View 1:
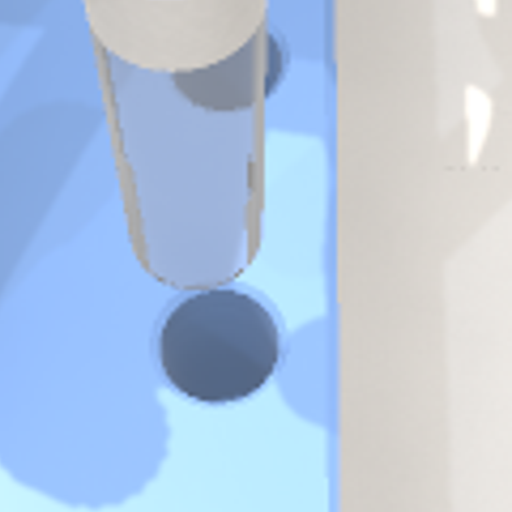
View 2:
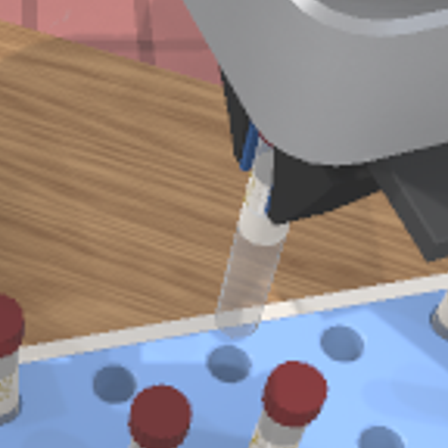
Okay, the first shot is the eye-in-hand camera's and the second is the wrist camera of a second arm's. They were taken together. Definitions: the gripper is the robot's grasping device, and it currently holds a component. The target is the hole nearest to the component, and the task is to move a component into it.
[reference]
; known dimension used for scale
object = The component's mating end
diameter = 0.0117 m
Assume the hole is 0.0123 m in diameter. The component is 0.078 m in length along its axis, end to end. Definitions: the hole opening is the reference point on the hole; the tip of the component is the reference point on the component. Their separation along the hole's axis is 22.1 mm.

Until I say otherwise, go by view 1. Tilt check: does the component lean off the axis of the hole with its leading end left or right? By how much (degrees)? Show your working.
Leading end at [196, 232]
30 mm back along its center line: [181, 60]
If it were straight, that would be at [159, 52]
The difference has a component of 19.9 px right
At about 14.43 px/mm, that's 19.9 / 14.43 = 1.4 mm
Its back end leans asin(1.4 / 30) = 3° that way, so its leading end points left
Answer: Left, 3°

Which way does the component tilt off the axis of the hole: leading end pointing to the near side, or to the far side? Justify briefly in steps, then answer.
If it were straight, the component would be seen about 26° from end-on
It's seen about 24° from end-on
Its back end leans 26 - 24 = 2° to the near side, so its leading end points to the far side
Answer: Far side

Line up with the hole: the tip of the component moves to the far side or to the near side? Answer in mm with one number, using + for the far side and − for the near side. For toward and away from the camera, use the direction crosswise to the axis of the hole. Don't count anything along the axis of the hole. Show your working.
View 1: leading end at [196, 232], hole at [218, 342]
View 2: leading end at [236, 321], hole at [230, 362]
Let g be the gap along the axis, d the offset away from view 1's camera, and s the offset to the right in view 1
s ≈ 0.1 mm
In view 1 it looks 9.8 mm out along the axis: 0.36 g + 0.93 d = 9.8
In view 2 it looks 10.7 mm out along the axis: 0.54 g - 0.57 d + 0.62 s = 10.7
Solving: g = 21.9 mm, d = 2.1 mm
Answer: -2.1

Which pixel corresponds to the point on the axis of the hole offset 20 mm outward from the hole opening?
[201, 262]

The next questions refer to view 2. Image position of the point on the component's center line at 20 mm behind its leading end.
[249, 274]

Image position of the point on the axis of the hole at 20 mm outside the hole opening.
[241, 323]

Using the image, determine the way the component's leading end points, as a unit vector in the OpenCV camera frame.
[-0.02, 0.51, 0.86]

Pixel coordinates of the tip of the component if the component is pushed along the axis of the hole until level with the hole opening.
[223, 364]

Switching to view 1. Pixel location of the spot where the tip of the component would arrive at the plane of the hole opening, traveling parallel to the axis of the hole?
[215, 324]
